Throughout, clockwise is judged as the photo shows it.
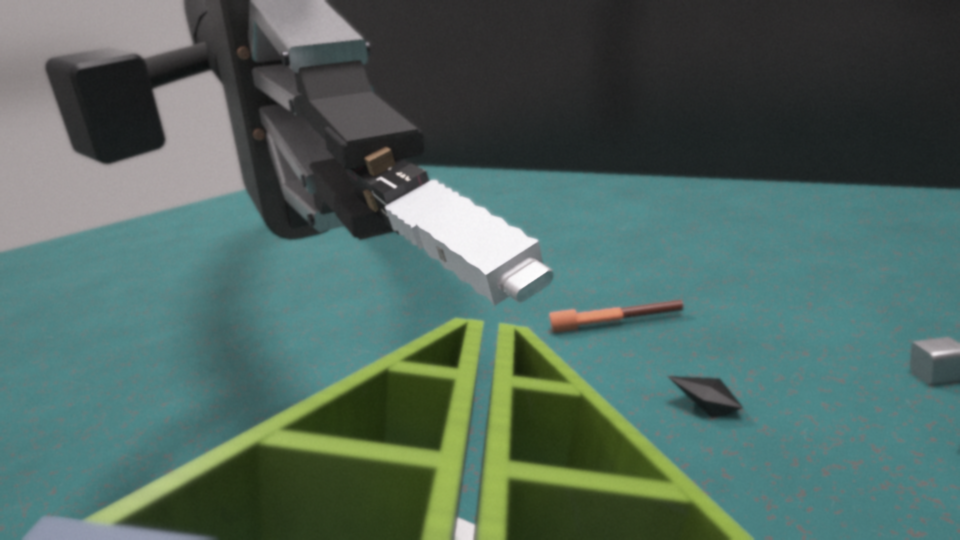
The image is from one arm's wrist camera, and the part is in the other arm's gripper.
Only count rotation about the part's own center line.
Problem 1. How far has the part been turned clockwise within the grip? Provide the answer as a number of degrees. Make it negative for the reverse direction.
-15
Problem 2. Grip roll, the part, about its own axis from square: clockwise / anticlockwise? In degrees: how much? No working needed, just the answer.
Anticlockwise, 15 deg
